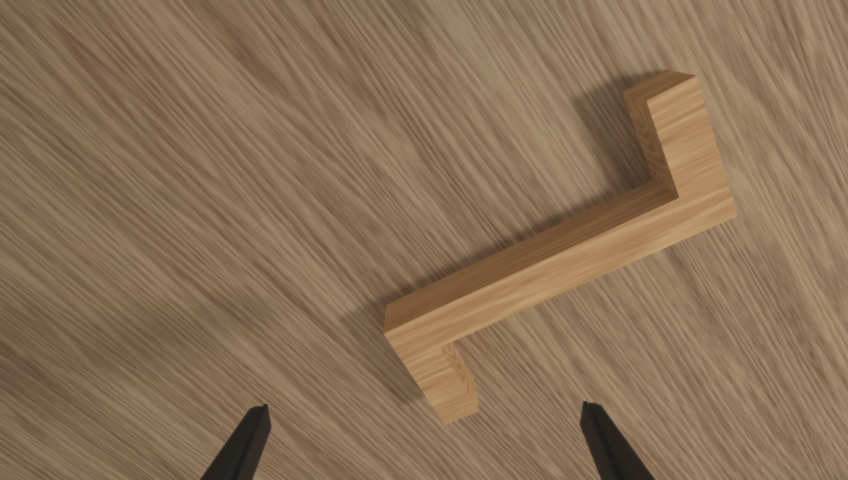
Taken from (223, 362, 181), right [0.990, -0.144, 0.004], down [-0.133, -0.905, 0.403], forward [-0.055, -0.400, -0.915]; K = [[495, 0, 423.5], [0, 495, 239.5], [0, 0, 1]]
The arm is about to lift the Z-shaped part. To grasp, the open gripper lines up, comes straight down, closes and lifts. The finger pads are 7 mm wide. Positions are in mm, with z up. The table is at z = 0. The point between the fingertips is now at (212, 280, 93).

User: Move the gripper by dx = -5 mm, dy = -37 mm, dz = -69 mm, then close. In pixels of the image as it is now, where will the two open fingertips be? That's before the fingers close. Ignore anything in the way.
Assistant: (332, 360) and (517, 358)

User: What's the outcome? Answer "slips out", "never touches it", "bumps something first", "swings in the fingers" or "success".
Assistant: never touches it

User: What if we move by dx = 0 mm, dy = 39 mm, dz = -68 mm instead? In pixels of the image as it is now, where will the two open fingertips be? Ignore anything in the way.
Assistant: (296, 172) and (517, 170)

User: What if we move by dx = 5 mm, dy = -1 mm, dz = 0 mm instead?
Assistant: (289, 415) and (600, 412)

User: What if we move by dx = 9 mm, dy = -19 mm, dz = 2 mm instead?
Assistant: (323, 477) and (621, 474)
